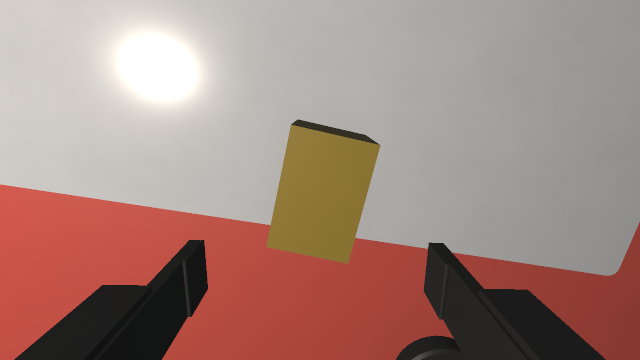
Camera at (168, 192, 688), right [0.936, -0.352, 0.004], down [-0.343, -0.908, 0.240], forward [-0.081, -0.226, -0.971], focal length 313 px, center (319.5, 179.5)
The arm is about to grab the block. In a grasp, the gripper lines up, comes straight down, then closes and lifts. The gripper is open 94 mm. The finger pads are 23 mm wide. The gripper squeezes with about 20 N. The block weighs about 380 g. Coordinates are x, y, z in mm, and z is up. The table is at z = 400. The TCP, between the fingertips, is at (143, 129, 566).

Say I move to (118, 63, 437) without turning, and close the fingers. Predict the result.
The fingers miss it, and close on air.

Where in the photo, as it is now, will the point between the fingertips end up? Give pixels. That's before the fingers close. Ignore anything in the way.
(317, 264)

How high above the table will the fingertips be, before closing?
37 mm

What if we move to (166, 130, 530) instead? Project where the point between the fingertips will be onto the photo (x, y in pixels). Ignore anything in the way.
(355, 216)

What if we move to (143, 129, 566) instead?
(316, 265)

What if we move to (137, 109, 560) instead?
(319, 298)
